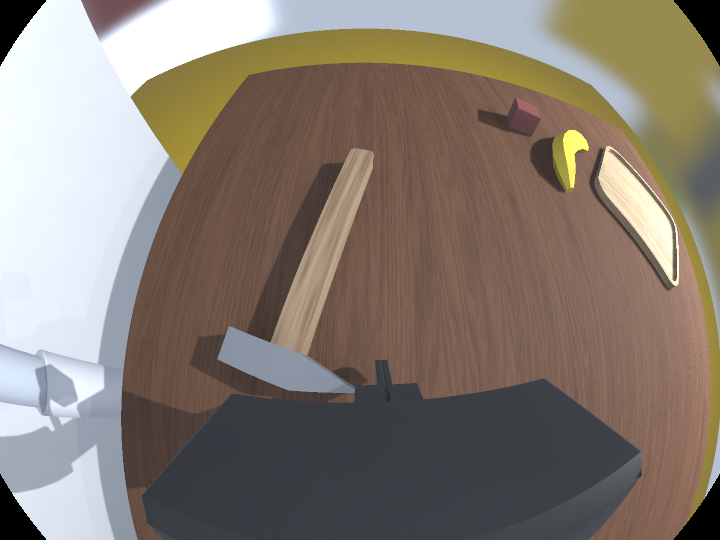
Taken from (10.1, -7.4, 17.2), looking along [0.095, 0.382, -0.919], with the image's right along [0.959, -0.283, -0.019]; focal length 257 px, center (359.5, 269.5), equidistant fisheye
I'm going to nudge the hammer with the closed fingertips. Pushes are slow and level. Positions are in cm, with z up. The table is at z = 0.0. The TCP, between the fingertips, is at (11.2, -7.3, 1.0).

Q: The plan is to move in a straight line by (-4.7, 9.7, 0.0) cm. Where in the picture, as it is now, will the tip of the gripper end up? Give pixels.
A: (279, 253)

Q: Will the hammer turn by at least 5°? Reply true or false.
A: true

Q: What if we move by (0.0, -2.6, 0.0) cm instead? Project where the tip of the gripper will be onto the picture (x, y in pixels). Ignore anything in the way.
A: (393, 407)

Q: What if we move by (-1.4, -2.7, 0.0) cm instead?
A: (371, 416)

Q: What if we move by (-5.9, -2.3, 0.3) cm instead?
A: (298, 427)
